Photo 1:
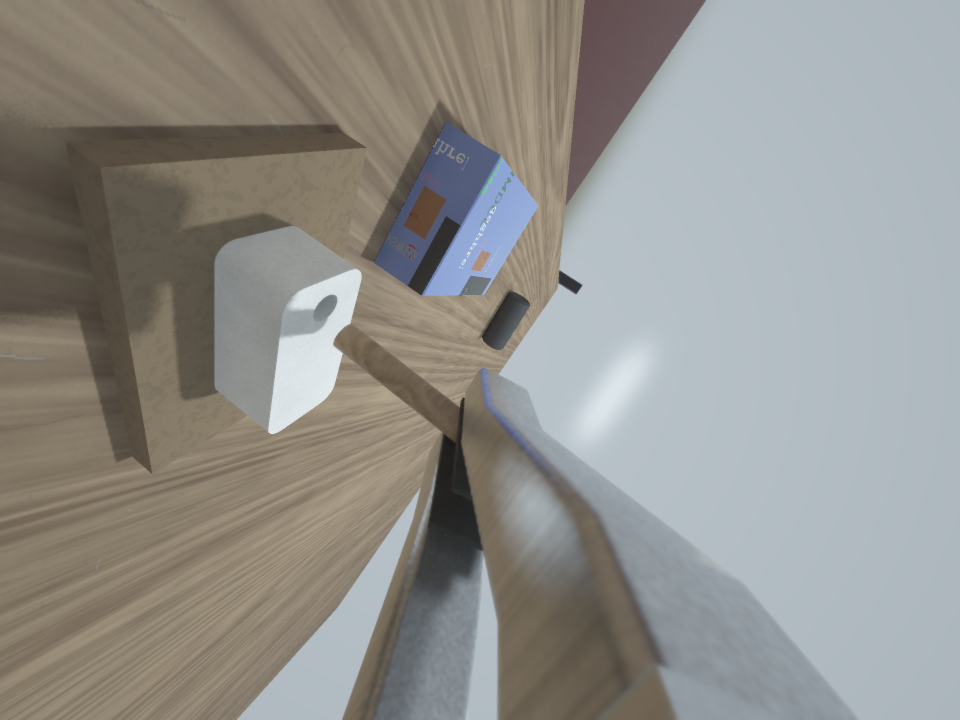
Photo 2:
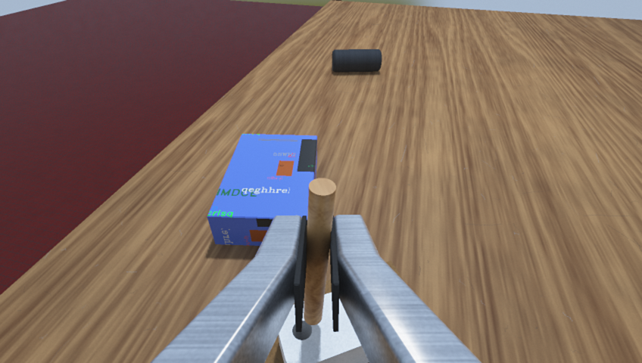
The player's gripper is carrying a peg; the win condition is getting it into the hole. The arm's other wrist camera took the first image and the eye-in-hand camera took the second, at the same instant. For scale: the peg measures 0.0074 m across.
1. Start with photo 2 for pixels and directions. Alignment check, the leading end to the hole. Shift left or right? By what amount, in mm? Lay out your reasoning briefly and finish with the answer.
Leading end at (312, 316), hole at (302, 330)
Gap along the axis ≈ 6.3 mm
Pushed straight in, it lands at (313, 324)
Its miss has a component of 11.1 px right
Scale that way ≈ 2.48 px/mm
Offset = 11.1 / 2.48 = 4.5 mm
So: Left, 4.5 mm
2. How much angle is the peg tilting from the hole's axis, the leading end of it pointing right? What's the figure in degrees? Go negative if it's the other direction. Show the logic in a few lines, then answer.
Leading end at (312, 316)
50 mm back along its center line: (319, 228)
If it were straight, that would be at (311, 231)
The difference has a component of 7.8 px right
At about 3.36 px/mm, that's 7.8 / 3.36 = 2.3 mm
Its tail end leans asin(2.3 / 50) = 3° that way, so its leading end points left
So: -3
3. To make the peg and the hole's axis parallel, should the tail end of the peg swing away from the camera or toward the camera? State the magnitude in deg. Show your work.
Leading end at (312, 316)
50 mm back along its center line: (319, 228)
If it were straight, that would be at (311, 231)
The difference has a component of 2.3 px away from the camera
At about 2.53 px/mm, that's 2.3 / 2.53 = 0.9 mm
Its tail end leans asin(0.9 / 50) = 1° that way, so its leading end points toward the camera
So: Toward, 1°
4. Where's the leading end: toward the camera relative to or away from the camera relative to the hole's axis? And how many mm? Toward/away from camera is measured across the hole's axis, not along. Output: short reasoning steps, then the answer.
Photo 2: leading end at (312, 316), hole at (302, 330)
Photo 1: leading end at (344, 335), hole at (325, 308)
Let g be the gap along the axis, d the offset away from photo 2's camera, and s the offset to the right in photo 2
s ≈ 4.5 mm
In photo 2 it looks 4.6 mm out along the axis: 0.44 g + 0.9 d - 0.03 s = 4.6
In photo 1 it looks 7.5 mm out along the axis: 0.88 g + 0.42 d + 0.23 s = 7.5
Solving: g = 6.3 mm, d = 2.2 mm
So: Away, 2.2 mm
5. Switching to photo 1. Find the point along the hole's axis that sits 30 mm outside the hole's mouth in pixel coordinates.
(422, 378)
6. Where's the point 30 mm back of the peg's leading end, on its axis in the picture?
(436, 408)
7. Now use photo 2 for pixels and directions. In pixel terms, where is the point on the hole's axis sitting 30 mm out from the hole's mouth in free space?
(299, 288)
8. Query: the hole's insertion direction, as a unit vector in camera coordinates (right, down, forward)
[-0.01, 0.77, 0.64]
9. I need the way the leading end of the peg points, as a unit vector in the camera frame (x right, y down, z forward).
[-0.05, 0.78, 0.62]
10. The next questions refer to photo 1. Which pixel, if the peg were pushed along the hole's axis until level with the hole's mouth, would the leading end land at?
(325, 321)
